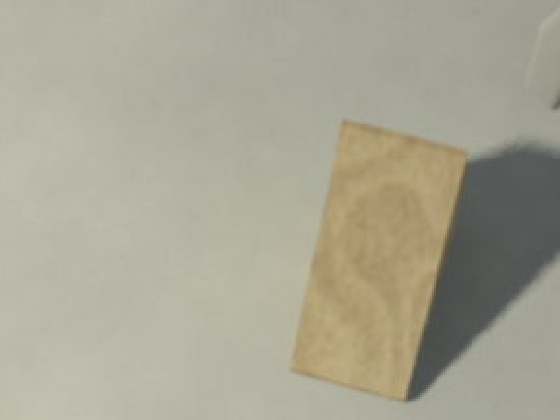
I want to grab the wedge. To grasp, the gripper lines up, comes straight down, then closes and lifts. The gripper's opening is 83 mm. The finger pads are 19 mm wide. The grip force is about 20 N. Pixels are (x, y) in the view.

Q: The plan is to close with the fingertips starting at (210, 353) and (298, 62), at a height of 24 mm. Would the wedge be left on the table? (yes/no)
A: yes
